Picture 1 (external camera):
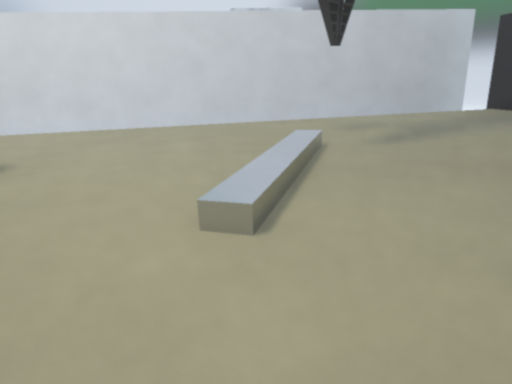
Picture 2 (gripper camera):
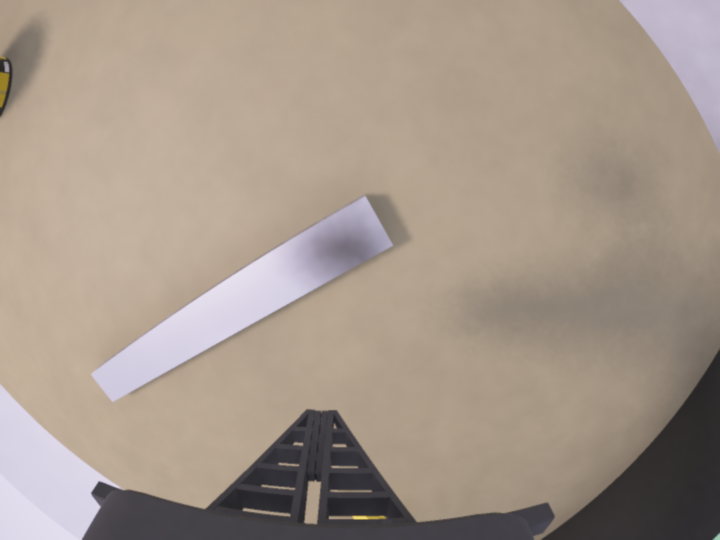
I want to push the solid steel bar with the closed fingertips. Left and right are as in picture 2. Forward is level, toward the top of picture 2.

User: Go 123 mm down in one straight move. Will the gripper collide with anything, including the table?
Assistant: Yes.
